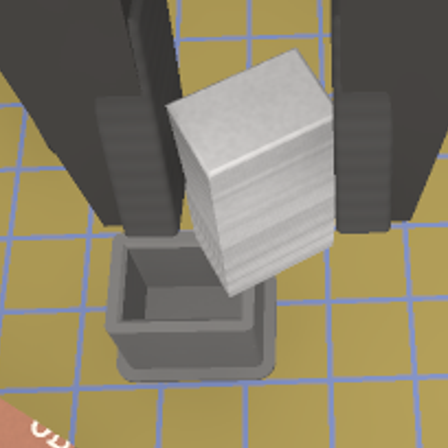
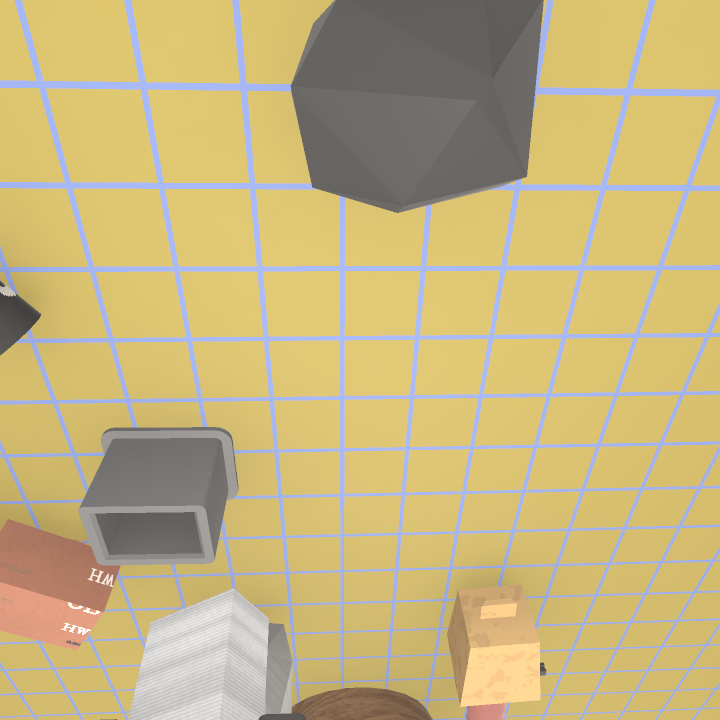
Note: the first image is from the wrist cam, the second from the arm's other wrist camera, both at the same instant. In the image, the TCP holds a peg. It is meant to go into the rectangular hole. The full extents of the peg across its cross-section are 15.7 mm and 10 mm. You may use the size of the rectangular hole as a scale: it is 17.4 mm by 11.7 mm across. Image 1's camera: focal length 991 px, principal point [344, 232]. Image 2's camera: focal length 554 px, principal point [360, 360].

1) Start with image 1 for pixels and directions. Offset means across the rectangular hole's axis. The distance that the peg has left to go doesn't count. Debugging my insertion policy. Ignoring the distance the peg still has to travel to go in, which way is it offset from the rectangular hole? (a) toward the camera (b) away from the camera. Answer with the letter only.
a
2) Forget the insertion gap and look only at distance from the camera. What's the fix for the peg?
Move it away from the camera.
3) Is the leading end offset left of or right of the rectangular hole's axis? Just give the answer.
Right
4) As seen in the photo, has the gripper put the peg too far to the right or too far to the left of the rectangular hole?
It has put it too far to the right.
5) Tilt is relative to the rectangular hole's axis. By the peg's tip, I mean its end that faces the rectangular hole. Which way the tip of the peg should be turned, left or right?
It should be turned to the right.
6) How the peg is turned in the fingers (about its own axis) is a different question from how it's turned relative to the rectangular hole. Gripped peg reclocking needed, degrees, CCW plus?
-29°
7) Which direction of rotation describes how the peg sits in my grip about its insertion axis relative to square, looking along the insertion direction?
Counterclockwise
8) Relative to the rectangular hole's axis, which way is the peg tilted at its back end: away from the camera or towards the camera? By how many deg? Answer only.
Towards, 1°
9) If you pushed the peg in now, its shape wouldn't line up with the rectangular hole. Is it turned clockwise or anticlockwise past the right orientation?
It's turned anticlockwise past it.
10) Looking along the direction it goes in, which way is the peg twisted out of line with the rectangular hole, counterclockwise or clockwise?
It's twisted 29° counterclockwise out of line.
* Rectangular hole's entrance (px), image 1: [181, 280]
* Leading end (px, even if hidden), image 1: [264, 243]
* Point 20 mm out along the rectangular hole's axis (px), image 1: [158, 223]
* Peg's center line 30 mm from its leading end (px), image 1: [255, 128]
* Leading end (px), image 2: [211, 617]
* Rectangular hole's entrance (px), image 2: [149, 536]
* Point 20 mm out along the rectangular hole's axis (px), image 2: [114, 644]
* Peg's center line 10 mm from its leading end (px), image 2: [202, 681]
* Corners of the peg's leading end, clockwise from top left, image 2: [155, 619], [233, 588], [265, 615], [190, 644]
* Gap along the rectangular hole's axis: 15.4 mm
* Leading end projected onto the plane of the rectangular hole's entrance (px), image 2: [225, 539]
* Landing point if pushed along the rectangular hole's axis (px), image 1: [272, 285]
